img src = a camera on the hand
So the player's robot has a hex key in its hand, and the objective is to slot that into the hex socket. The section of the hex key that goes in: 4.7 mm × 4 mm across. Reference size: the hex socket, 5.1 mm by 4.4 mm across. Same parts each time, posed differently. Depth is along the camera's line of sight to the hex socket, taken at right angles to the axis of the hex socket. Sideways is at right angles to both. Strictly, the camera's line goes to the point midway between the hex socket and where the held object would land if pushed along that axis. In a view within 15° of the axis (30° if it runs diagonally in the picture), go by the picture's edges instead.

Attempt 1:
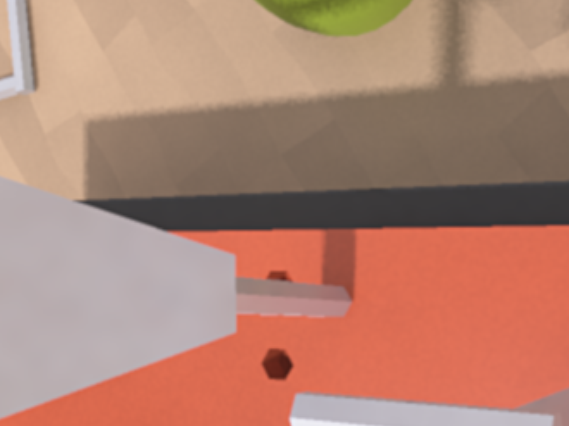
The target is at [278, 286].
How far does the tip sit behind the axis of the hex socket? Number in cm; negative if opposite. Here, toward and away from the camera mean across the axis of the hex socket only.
-0.9
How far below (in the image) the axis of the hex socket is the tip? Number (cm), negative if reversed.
+0.2
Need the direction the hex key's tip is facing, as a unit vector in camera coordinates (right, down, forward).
[0.59, 0.04, 0.81]
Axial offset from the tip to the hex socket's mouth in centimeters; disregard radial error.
0.0 cm

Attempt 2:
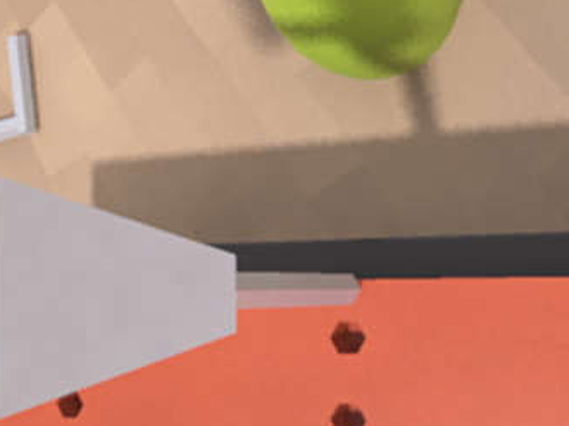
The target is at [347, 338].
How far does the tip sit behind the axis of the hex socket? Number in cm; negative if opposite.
0.0
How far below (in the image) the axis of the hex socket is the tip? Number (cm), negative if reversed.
-0.7
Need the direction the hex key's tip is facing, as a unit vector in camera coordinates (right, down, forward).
[0.61, 0.00, 0.79]
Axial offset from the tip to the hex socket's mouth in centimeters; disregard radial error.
0.0 cm

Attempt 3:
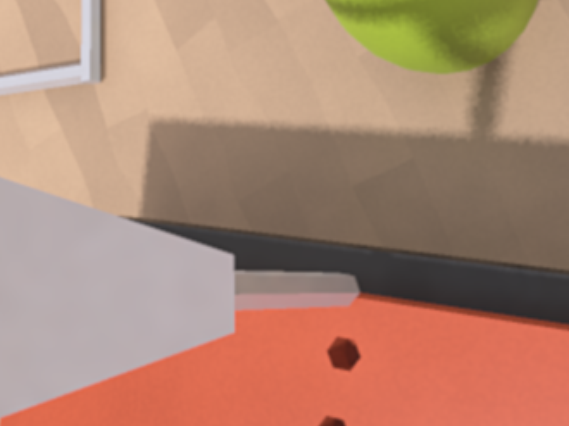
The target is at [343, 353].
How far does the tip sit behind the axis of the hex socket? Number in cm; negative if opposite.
-0.1
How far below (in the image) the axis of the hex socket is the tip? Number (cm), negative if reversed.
-0.9
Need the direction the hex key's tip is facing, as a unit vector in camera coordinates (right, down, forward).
[0.61, 0.00, 0.79]
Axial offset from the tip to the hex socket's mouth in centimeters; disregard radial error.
0.1 cm

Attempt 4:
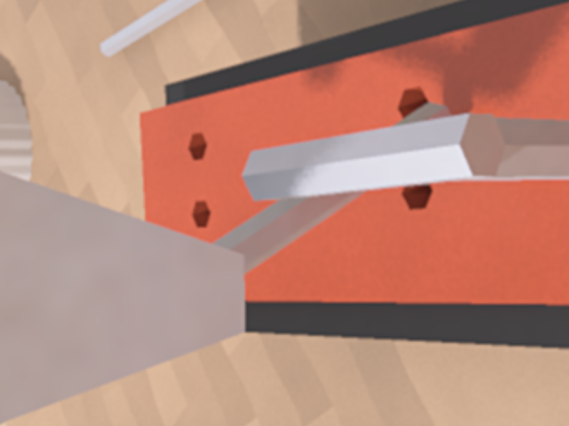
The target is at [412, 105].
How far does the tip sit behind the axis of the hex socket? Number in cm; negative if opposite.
-0.7
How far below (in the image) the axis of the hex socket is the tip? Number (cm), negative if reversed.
+0.1
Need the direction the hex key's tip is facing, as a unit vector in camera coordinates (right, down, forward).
[0.76, -0.47, 0.45]
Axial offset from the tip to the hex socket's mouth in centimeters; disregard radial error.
0.3 cm

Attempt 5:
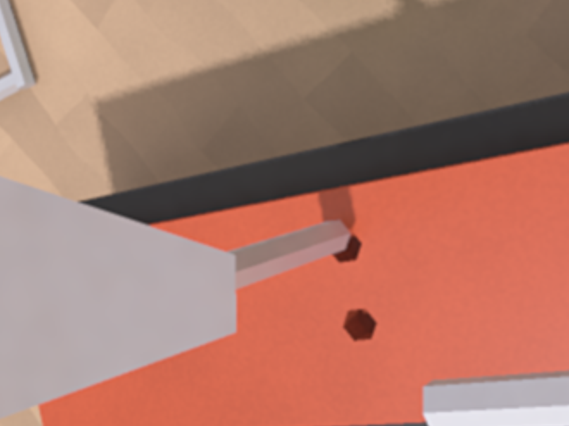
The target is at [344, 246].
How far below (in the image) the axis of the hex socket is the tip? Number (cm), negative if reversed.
-0.2
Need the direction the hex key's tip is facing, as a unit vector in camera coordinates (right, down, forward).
[0.58, -0.17, 0.80]
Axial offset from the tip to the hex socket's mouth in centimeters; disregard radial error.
0.2 cm

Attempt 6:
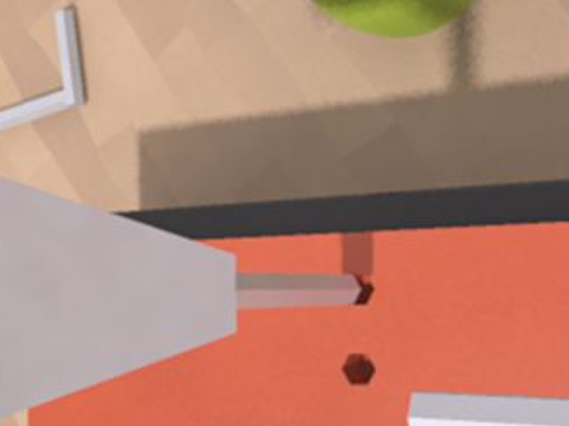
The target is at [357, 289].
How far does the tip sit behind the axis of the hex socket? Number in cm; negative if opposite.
0.0
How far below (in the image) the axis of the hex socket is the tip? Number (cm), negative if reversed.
0.0
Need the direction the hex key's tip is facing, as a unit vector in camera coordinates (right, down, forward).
[0.61, 0.00, 0.79]
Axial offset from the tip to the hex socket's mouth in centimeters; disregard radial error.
0.4 cm

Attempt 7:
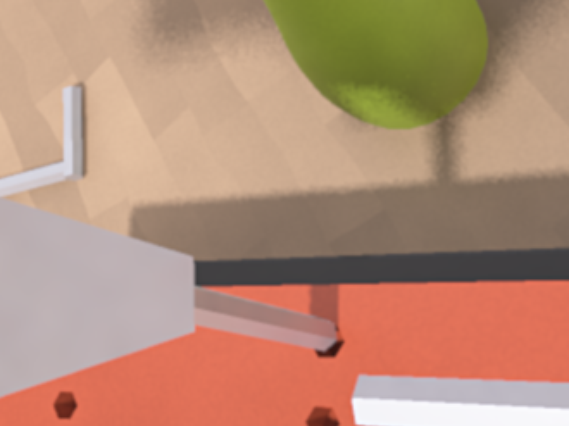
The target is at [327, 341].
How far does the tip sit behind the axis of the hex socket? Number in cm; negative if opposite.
+0.1
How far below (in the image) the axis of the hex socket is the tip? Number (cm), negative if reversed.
-0.1
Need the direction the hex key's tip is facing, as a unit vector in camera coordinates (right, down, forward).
[0.63, 0.14, 0.77]
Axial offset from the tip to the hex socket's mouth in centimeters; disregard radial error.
0.0 cm

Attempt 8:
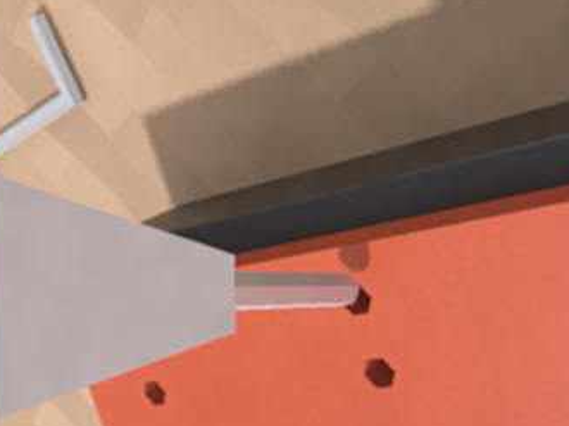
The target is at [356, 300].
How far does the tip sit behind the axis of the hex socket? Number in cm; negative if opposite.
-0.3
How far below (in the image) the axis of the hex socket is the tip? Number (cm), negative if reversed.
-0.2
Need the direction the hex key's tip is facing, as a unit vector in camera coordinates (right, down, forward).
[0.61, 0.00, 0.79]
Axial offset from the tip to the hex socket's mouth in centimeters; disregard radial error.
0.4 cm
